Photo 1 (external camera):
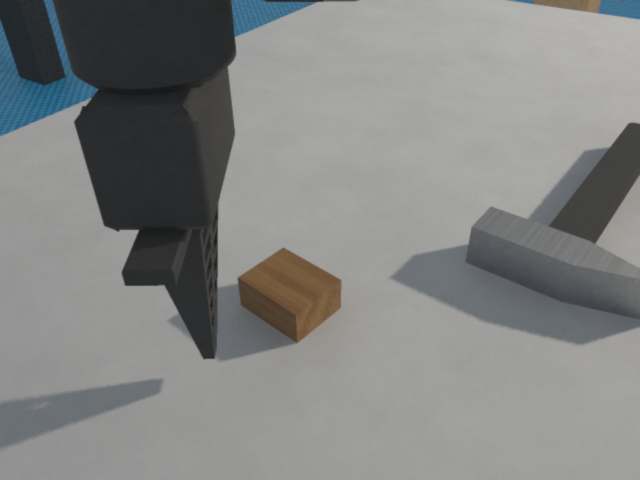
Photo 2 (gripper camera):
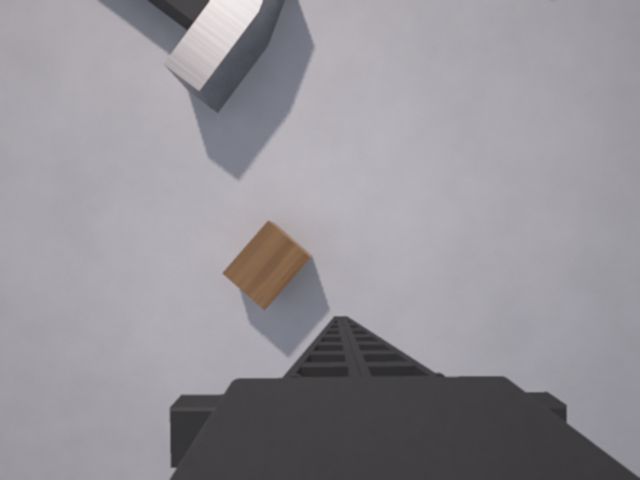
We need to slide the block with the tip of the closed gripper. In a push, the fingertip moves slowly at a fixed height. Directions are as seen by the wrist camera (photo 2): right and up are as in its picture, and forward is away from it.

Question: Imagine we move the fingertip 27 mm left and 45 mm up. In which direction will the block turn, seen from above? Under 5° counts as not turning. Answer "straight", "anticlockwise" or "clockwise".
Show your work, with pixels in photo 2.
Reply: The push goes from (340, 320) to (293, 241).
In photo 2, it goes mostly up.
The center of mass is at (269, 263).
The push's line passes right of the center of mass.
Pushing up, right of the center of mass, turns it counterclockwise.
Answer: anticlockwise
